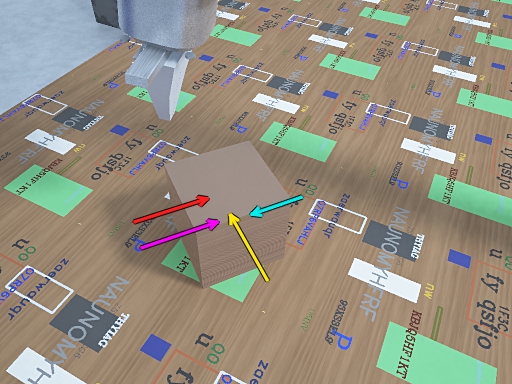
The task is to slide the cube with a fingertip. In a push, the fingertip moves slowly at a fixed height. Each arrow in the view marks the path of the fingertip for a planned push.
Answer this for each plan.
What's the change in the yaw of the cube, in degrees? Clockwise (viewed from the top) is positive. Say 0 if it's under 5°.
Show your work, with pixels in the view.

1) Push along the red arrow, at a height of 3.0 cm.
Center of mass: [226, 213]
Path: [134, 221] to [207, 198]
Looking along the push, its line passes 2.0 cm left of the center of mass.
Pushing on the left turns it clockwise.
Answer: 39
